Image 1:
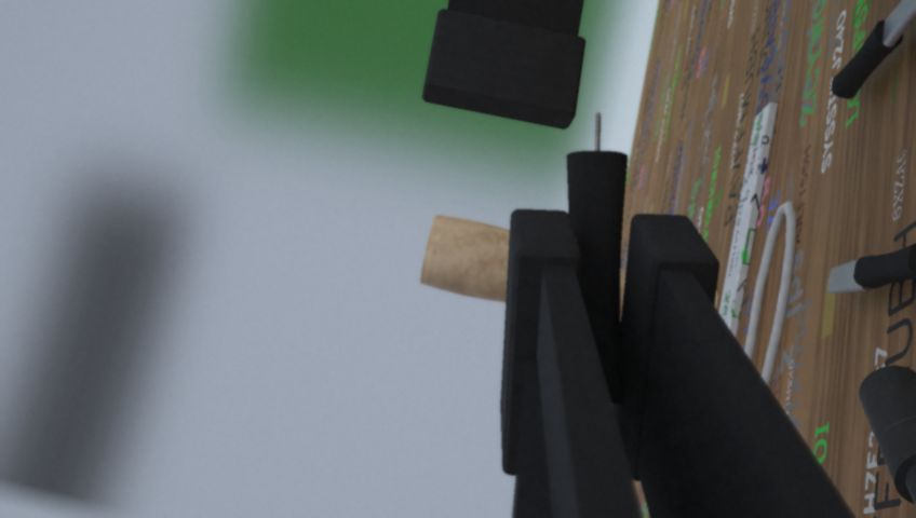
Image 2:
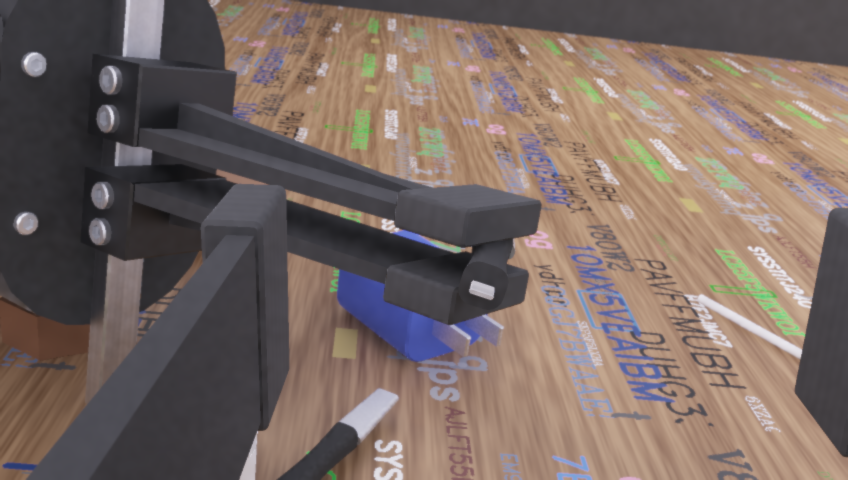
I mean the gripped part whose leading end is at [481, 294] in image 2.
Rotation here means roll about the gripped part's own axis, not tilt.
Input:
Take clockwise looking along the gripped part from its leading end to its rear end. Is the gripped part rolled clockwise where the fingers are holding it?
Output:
yes
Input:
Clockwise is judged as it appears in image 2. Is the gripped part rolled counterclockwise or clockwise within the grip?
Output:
clockwise
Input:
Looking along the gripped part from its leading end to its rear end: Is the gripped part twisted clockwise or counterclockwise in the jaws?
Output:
clockwise
